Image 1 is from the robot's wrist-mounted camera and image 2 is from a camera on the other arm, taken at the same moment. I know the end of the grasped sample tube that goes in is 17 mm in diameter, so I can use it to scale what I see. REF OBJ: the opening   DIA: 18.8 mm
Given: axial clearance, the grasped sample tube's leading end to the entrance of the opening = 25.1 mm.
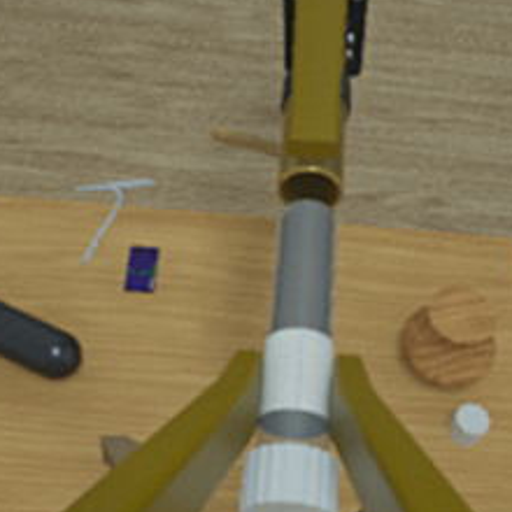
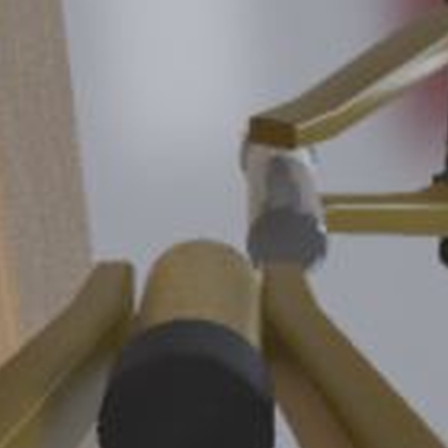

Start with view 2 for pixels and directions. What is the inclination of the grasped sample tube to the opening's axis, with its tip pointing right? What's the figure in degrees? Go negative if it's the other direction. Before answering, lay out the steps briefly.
Tip at (287, 246)
50 mm back along its center line: (280, 180)
If it were straight, that would be at (280, 180)
The difference has a component of 0.2 px left
At about 3.96 px/mm, that's 0.2 / 3.96 = 0.1 mm
Its back end leans asin(0.1 / 50) = 0° that way
=> 0

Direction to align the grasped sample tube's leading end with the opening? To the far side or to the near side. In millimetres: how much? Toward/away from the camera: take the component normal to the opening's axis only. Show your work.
View 2: tip at (287, 246), opening at (202, 293)
View 1: tip at (308, 218), opening at (309, 192)
Let g be the gap along the axis, d the offset away from view 2's camera, and s the offset to the right in view 2
s ≈ 16.4 mm
In view 2 it looks 11.6 mm out along the axis: 0.38 g - 0.92 d + 0.11 s = 11.6
In view 1 it looks 7.4 mm out along the axis: 0.74 g + 0.01 d - 0.68 s = 7.4
Solving: g = 25.1 mm, d = -0.3 mm
=> 0.3 mm to the far side
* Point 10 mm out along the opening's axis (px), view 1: (308, 216)
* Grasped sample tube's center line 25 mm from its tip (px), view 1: (303, 291)
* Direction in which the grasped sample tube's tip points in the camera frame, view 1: [0.06, -0.83, 0.56]
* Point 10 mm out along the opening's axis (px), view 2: (204, 273)
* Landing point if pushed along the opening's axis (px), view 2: (292, 292)
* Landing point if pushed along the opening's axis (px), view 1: (312, 154)

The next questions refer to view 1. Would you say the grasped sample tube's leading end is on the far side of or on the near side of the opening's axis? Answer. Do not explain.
Near side

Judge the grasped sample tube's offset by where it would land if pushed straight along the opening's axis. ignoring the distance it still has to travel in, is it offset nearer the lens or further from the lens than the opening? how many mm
nearer the lens, 16.4 mm
